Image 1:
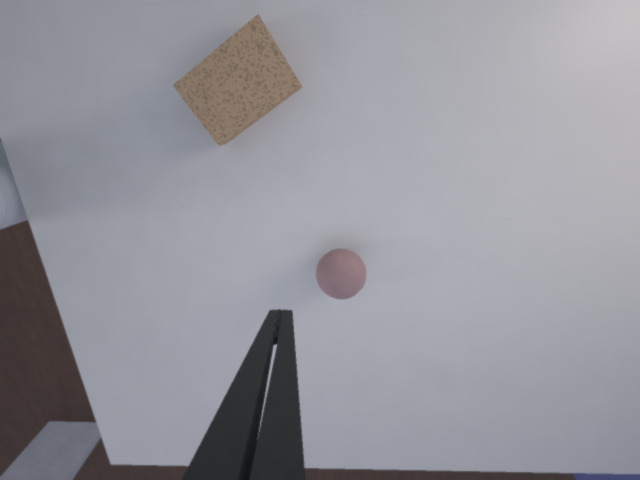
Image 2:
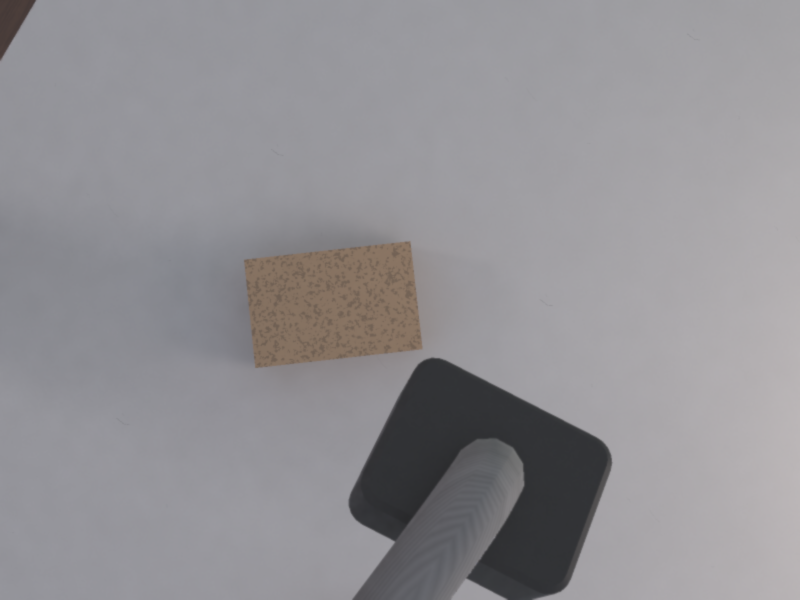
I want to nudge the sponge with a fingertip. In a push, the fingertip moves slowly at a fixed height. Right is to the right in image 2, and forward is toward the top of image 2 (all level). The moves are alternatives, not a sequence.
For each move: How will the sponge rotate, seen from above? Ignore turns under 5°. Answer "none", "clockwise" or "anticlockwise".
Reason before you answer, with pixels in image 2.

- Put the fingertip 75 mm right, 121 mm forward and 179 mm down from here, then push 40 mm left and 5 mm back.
Center of mass: [334, 305]
Path: [451, 318] to [379, 326]
Looking along the push, its line passes 14 mm left of the center of mass.
Pushing on the left turns it clockwise.
Answer: clockwise

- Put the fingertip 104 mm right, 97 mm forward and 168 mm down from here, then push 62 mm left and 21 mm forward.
Center of mass: [334, 305]
Path: [505, 361] to [393, 324]
The line of the push goes through the center of mass.
That leaves almost no lever to turn it.
Answer: none

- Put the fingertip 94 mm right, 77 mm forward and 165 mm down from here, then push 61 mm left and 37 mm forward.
Center of mass: [334, 305]
Path: [487, 397] to [375, 329]
The line of the push goes through the center of mass.
The fingertip meets that side 53° from head-on, so it slides along it, and the force ends up right of the center of mass.
That turns it counterclockwise.
Answer: anticlockwise

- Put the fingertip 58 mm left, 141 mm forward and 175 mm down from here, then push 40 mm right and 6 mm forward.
Center of mass: [334, 305]
Path: [216, 283] to [287, 272]
Looking along the push, its line passes 23 mm left of the center of mass.
Pushing on the left turns it clockwise.
Answer: clockwise

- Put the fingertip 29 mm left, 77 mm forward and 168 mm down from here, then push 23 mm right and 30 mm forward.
Center of mass: [334, 305]
Path: [263, 397] to [306, 343]
Looking along the push, its line passes 1 mm right of the center of mass.
The fingertip meets that side 45° from head-on, so it slides along it, and the force ends up left of the center of mass.
That turns it clockwise.
Answer: clockwise

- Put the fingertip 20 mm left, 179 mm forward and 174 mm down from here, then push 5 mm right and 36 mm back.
Center of mass: [334, 305]
Path: [283, 216] to [292, 280]
Looking along the push, its line passes 22 mm right of the center of mass.
Pushing on the right turns it counterclockwise.
Answer: anticlockwise
